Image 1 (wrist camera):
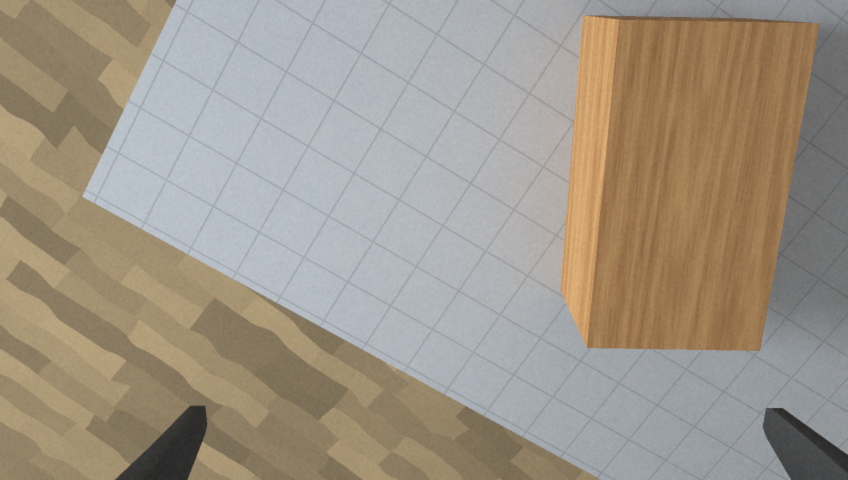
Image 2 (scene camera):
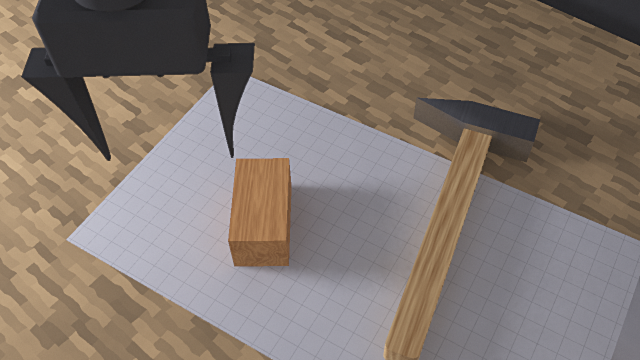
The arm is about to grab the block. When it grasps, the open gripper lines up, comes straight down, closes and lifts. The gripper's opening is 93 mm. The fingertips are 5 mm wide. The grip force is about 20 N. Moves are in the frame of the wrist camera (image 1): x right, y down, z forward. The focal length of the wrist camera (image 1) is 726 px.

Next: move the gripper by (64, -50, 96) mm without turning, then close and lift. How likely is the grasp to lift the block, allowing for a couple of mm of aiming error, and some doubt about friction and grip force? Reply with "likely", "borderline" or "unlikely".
likely

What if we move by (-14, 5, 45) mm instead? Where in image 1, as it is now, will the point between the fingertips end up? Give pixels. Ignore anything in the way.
(406, 392)

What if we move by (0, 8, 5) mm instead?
(480, 454)

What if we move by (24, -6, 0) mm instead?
(629, 377)
